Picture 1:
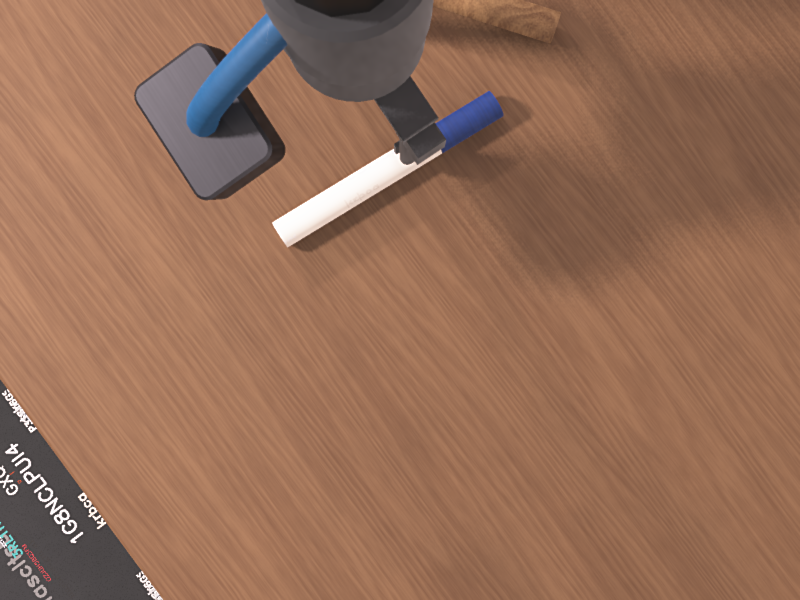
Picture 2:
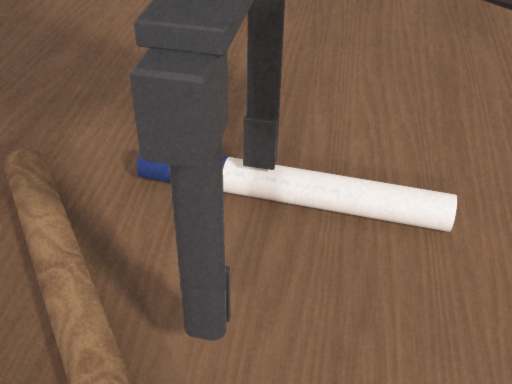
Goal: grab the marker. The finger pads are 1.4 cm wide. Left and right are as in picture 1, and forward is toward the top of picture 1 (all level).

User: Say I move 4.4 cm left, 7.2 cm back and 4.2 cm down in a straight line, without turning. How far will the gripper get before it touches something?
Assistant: About 0.7 cm
